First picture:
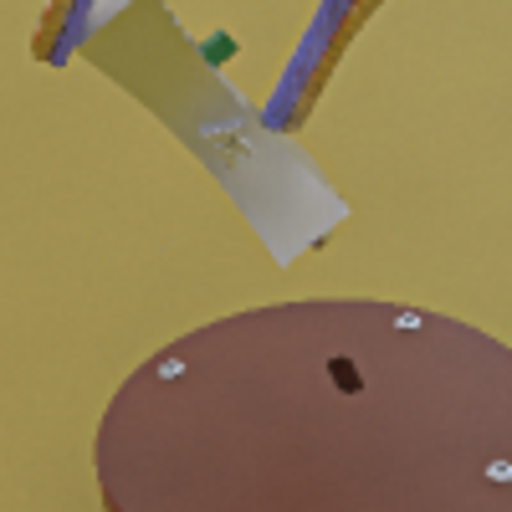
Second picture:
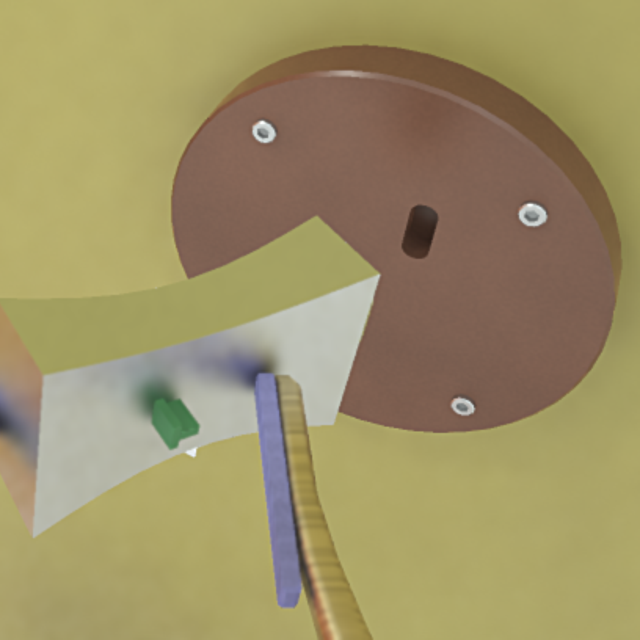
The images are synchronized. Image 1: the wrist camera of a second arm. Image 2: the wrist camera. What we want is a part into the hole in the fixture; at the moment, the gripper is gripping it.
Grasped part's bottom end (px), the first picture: [318, 231]
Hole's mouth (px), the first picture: [345, 374]
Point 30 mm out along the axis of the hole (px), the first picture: [340, 231]
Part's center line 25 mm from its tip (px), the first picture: [227, 132]
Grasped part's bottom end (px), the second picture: [358, 311]
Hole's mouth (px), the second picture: [419, 232]
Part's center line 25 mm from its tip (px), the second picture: [220, 355]
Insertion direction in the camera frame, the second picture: [0.47, -0.54, 0.70]
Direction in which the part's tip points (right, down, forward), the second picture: [0.88, -0.19, 0.44]
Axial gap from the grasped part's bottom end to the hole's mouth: 28.3 mm
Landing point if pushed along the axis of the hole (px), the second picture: [408, 208]
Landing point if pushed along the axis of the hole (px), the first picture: [323, 365]

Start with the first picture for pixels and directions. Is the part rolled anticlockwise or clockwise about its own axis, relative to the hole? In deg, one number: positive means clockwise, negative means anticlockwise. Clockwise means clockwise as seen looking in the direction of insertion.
0

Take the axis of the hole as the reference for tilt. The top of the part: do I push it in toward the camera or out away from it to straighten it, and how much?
Out away from the camera, 3 degrees

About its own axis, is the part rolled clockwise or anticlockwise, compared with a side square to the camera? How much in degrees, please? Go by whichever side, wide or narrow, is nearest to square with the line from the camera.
Unclear from this view: somewhere between 13 degrees clockwise and 20 degrees anticlockwise. I'd look again from closer, or from another side.

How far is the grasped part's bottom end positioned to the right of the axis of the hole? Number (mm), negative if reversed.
-3.8

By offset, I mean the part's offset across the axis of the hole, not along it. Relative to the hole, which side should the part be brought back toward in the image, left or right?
Right

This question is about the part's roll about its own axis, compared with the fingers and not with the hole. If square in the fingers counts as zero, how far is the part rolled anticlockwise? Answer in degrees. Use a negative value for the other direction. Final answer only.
-12

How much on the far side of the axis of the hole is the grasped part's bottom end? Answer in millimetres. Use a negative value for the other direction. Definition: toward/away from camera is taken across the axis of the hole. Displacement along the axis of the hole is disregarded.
3.4

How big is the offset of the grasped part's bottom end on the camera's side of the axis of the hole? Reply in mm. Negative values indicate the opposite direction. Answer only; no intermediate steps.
-3.4

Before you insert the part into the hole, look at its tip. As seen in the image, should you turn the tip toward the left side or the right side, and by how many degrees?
The left side, 35 degrees

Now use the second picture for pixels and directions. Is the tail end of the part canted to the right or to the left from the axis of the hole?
Left
